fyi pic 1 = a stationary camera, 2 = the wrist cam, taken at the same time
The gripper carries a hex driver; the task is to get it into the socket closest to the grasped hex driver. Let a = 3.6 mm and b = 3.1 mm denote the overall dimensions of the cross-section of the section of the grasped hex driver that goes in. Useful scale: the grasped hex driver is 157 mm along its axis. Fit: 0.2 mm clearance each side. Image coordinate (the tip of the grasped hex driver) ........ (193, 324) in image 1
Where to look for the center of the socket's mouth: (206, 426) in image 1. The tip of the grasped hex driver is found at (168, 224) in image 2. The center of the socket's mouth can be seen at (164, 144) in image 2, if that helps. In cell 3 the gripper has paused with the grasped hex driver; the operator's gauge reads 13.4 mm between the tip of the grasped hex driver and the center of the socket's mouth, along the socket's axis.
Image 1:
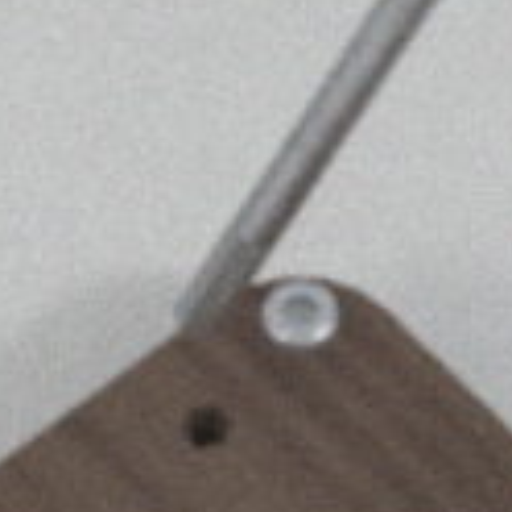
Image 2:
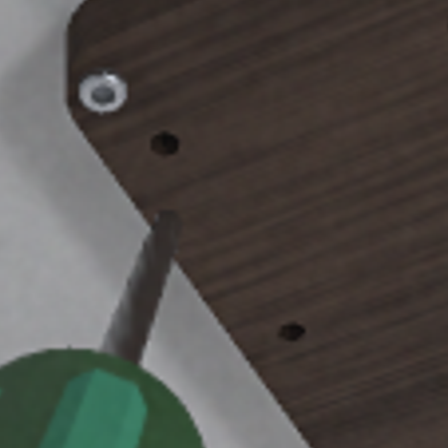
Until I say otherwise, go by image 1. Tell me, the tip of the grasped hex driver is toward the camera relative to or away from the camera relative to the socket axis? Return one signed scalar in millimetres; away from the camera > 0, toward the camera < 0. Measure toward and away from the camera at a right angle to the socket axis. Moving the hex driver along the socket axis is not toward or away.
+0.1

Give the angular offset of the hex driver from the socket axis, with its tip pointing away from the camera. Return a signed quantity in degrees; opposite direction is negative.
-10.4

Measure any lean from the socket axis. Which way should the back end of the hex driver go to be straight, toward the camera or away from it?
Toward the camera, by 10.4°.
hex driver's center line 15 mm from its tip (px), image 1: (289, 179)
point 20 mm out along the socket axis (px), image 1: (186, 272)
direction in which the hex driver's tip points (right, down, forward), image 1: [-0.48, 0.64, 0.60]
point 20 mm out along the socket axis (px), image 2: (170, 265)
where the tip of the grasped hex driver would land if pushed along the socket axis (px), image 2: (164, 144)
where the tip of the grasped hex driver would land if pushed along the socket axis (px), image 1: (206, 425)
